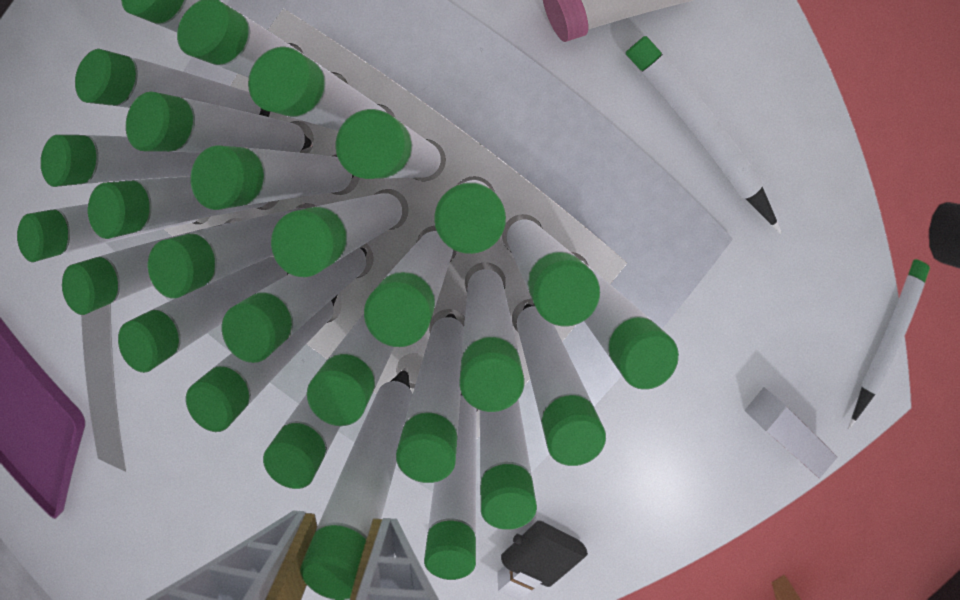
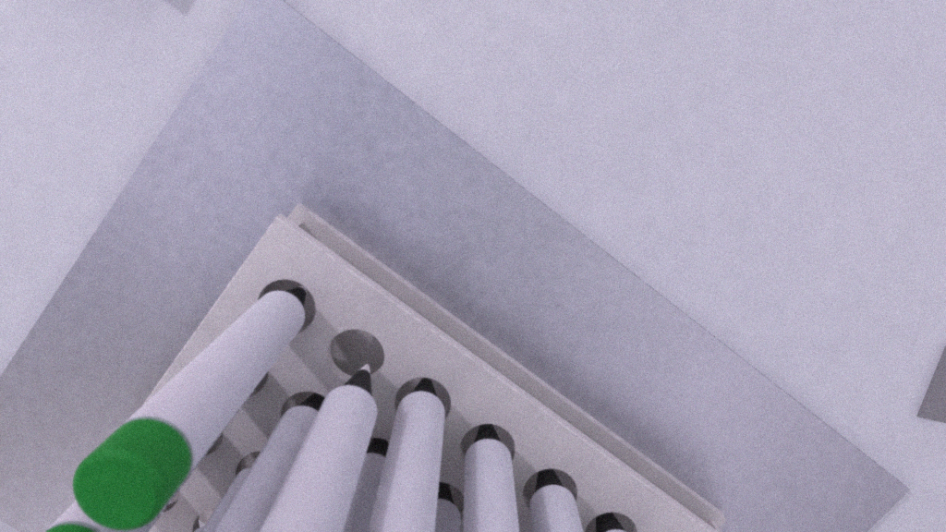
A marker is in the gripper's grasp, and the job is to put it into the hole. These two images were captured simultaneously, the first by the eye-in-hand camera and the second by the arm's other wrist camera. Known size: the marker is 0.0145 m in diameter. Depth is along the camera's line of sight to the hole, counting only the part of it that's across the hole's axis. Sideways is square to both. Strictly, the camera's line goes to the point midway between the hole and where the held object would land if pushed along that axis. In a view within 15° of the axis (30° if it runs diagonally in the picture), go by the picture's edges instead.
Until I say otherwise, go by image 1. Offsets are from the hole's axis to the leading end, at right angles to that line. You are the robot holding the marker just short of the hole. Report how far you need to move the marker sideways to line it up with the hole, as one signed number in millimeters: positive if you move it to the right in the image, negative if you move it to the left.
+4.3 mm
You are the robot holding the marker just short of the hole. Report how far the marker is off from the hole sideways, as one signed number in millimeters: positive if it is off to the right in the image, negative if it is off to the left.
-4.3 mm
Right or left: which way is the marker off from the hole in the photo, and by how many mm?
Left, 4.3 mm
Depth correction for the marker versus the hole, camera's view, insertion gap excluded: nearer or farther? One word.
farther
